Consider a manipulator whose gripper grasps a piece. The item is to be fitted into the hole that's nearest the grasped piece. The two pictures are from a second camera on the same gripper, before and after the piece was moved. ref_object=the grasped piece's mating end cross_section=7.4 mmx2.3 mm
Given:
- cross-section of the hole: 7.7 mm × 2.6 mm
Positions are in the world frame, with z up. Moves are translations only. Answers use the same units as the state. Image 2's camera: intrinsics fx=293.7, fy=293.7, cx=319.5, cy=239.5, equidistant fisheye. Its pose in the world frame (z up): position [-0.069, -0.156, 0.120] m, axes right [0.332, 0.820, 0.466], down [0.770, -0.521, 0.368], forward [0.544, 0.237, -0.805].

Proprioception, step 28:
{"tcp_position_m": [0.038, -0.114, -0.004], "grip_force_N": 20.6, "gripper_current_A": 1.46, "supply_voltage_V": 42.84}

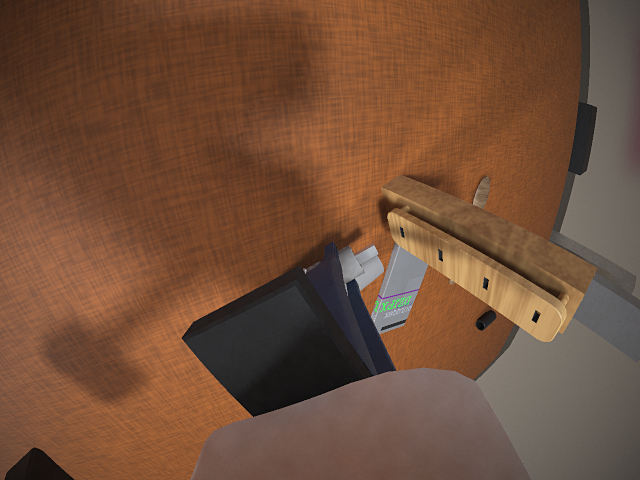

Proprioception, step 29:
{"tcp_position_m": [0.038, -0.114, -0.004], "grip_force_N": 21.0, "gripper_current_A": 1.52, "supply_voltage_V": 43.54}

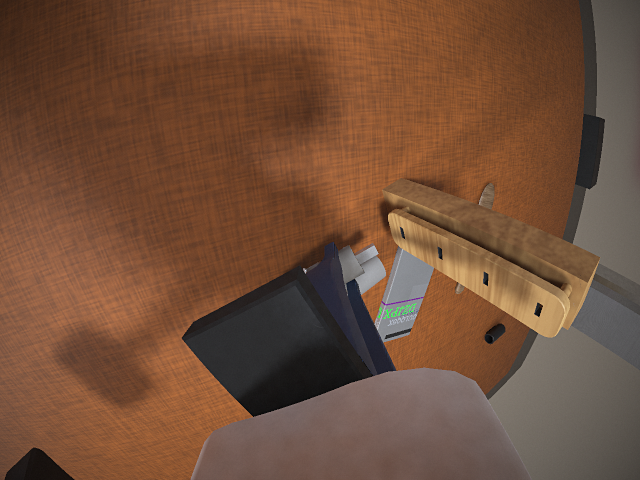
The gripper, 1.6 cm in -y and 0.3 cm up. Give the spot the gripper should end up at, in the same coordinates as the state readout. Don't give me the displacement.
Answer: [0.038, -0.130, -0.001]
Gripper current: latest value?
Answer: 1.52 A
